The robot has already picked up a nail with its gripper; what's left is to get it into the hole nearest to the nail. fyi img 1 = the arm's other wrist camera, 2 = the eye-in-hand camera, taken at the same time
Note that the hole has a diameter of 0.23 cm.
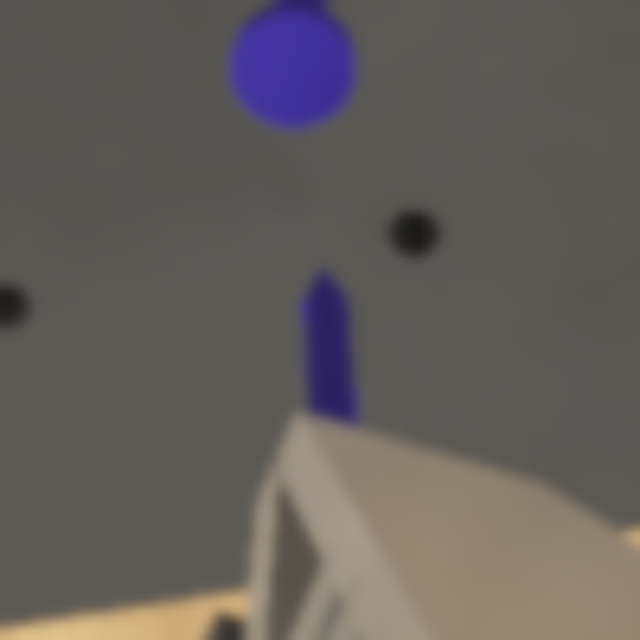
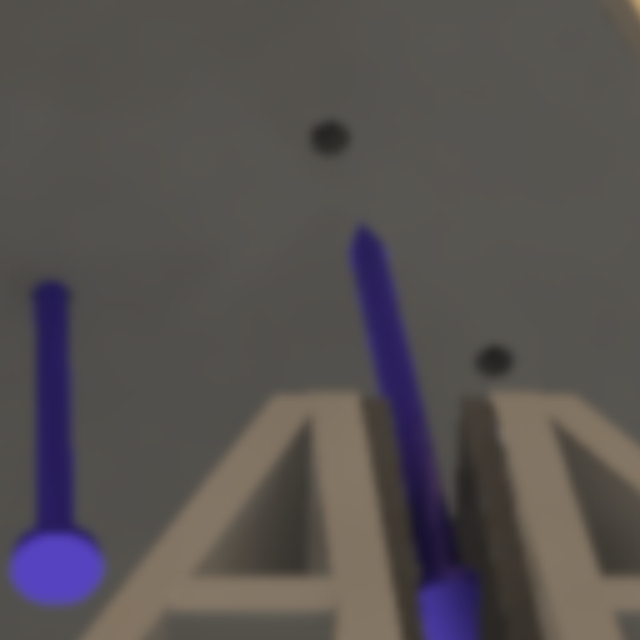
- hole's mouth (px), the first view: (414, 234)
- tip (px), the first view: (323, 270)
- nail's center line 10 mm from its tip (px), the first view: (331, 390)
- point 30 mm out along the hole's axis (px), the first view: (399, 609)
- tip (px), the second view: (360, 224)
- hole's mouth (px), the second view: (329, 138)
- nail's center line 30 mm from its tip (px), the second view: (435, 548)
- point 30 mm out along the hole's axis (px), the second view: (395, 483)
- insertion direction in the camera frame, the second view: [-0.05, -0.50, 0.87]
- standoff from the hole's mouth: 3 mm
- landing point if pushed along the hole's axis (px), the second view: (354, 191)
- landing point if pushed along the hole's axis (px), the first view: (326, 235)
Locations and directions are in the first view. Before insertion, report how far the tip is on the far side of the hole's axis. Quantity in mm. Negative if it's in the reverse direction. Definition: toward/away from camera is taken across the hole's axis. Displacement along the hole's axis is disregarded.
0
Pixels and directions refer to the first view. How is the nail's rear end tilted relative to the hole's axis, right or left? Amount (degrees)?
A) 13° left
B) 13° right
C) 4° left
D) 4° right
D
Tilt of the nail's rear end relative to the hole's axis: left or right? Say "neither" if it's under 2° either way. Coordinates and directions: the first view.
right
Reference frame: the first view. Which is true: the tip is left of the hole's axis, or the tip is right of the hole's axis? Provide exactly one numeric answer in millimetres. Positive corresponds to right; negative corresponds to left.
-4
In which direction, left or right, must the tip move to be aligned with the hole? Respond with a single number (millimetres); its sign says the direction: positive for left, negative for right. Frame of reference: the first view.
-4
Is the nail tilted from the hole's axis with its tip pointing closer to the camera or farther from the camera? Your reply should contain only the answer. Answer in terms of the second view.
farther
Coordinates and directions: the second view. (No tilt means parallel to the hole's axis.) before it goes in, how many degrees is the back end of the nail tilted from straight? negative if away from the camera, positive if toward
+4°
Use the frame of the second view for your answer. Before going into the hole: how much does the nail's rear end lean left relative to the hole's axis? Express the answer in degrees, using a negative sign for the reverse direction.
-1
